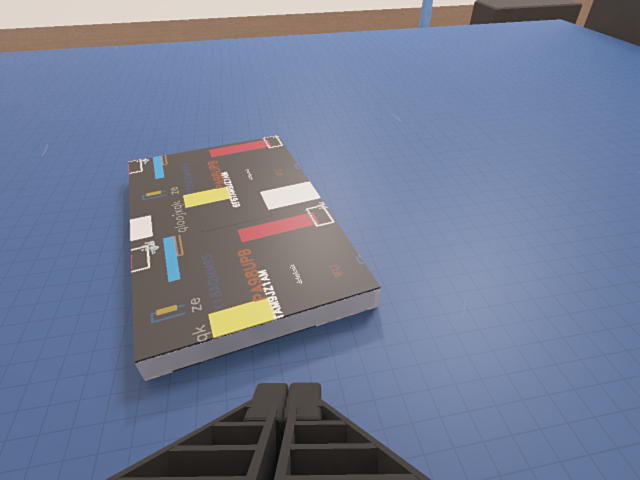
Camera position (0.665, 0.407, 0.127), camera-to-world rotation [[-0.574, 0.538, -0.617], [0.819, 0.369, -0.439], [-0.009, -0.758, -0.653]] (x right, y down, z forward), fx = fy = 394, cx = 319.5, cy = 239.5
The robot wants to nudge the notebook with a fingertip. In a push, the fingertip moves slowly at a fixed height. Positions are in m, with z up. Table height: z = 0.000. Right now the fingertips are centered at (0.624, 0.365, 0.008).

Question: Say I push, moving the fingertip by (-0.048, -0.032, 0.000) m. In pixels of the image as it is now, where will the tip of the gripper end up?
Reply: (300, 276)

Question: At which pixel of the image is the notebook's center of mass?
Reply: (231, 221)

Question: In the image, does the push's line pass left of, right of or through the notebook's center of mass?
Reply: Right of it

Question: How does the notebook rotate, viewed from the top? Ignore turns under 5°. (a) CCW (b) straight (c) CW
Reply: a
